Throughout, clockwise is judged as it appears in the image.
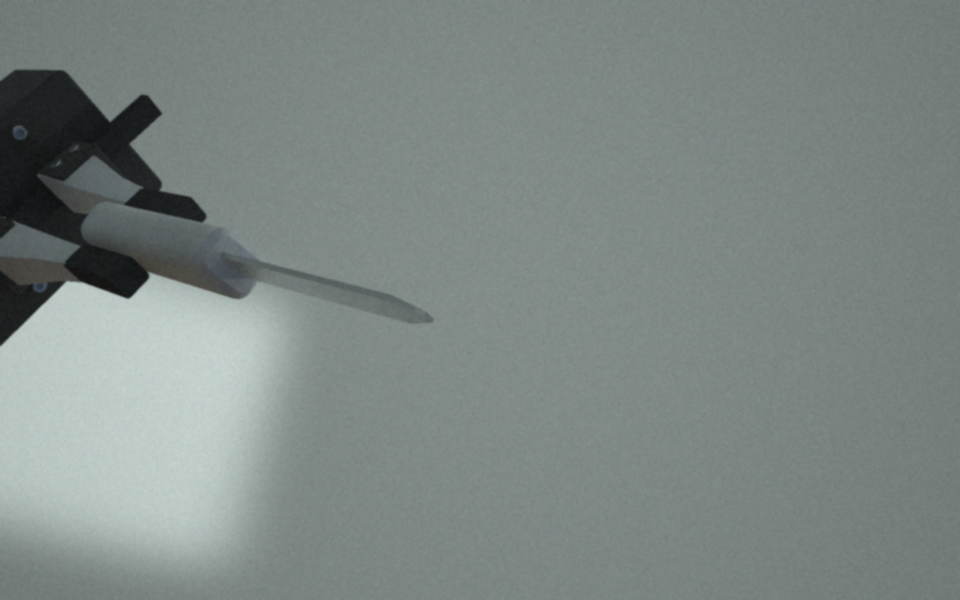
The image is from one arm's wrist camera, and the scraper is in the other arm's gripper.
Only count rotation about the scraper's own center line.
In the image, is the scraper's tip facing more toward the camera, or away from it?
Toward
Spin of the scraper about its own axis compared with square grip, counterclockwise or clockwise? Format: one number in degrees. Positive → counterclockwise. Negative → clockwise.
10
